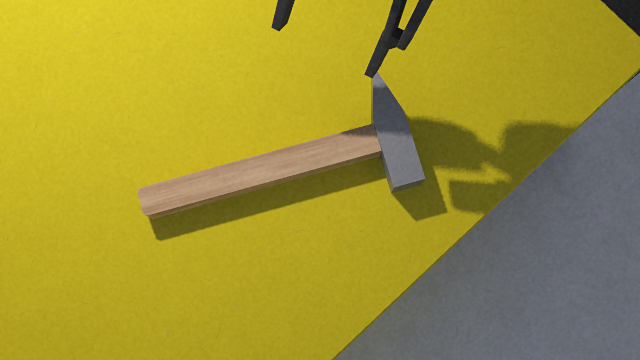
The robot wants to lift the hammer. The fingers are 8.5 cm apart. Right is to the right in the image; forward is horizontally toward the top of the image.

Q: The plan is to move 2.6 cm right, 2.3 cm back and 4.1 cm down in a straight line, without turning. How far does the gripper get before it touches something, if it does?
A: All the way
